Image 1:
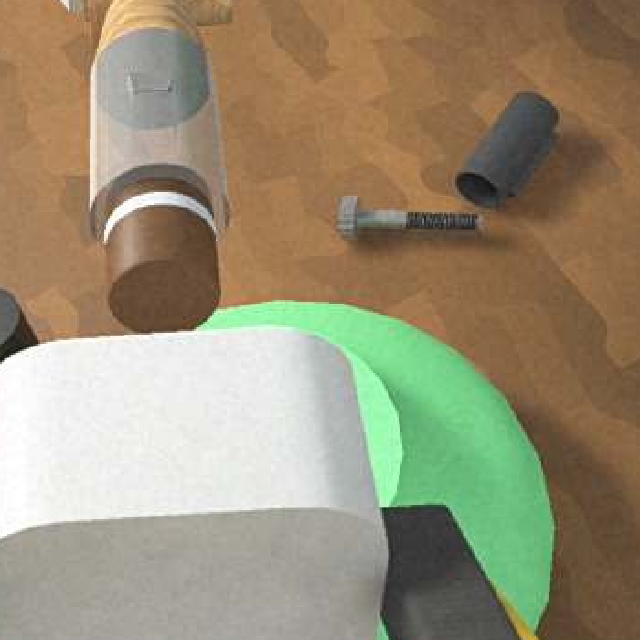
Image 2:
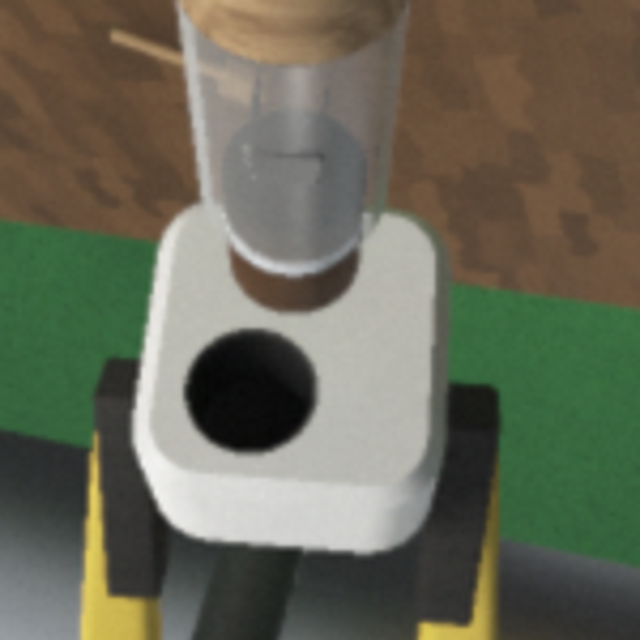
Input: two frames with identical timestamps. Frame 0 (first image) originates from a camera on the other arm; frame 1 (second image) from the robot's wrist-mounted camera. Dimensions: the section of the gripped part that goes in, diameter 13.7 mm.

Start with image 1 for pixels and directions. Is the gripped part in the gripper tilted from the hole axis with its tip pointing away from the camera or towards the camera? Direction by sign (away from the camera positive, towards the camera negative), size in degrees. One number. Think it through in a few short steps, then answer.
Tip at (163, 299)
50 mm back along its center line: (151, 59)
If it were straight, that would be at (146, 47)
The difference has a component of 11.8 px away from the camera
At about 5.61 px/mm, that's 11.8 / 5.61 = 2.1 mm
Its back end leans asin(2.1 / 50) = 2° that way, so its tip points towards the camera
So: -2
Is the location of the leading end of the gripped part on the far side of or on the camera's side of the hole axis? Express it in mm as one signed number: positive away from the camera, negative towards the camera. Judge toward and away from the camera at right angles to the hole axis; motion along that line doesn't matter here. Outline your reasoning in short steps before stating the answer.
Image 1: tip at (163, 299), hole at (123, 403)
Image 2: tip at (294, 259), hole at (251, 390)
Let g be the gap along the axis, d the offset away from image 1's camera, and s the offset to the right in image 1
s ≈ 5.1 mm
In image 1 it looks 12.1 mm out along the axis: 0.79 g - 0.62 d + 0.02 s = 12.1
In image 2 it looks 12.9 mm out along the axis: 0.36 g + 0.91 d - 0.2 s = 12.9
Solving: g = 20.8 mm, d = 7.1 mm
So: +7.1
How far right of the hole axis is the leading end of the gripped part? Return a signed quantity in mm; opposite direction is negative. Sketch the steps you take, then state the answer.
Tip at (163, 299), hole at (123, 403)
Gap along the axis ≈ 20.9 mm
Pushed straight in, it lands at (173, 442)
Its miss has a component of 48.5 px right
Scale that way ≈ 9.52 px/mm
Offset = 48.5 / 9.52 = 5.1 mm
So: +5.1
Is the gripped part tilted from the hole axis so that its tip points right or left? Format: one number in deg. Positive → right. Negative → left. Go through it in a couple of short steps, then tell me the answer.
Tip at (163, 299)
50 mm back along its center line: (151, 59)
If it were straight, that would be at (146, 47)
The difference has a component of 4.8 px right
At about 6.87 px/mm, that's 4.8 / 6.87 = 0.7 mm
Its back end leans asin(0.7 / 50) = 1° that way, so its tip points left
So: -1
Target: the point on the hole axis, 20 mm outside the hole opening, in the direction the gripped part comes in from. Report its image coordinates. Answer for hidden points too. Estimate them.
(117, 265)
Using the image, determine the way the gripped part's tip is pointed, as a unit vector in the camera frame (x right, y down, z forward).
[0.01, 0.69, -0.72]
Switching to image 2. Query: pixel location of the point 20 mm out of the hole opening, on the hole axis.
(241, 321)
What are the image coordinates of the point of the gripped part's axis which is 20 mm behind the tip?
(294, 153)
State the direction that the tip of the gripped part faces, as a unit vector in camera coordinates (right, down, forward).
[0.00, 0.47, 0.88]
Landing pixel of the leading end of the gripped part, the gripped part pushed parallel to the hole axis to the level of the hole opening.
(298, 337)
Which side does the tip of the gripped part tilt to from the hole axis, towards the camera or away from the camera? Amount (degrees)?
2 degrees towards
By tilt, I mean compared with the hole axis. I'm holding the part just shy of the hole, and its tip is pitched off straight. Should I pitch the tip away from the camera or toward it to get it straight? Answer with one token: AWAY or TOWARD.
AWAY
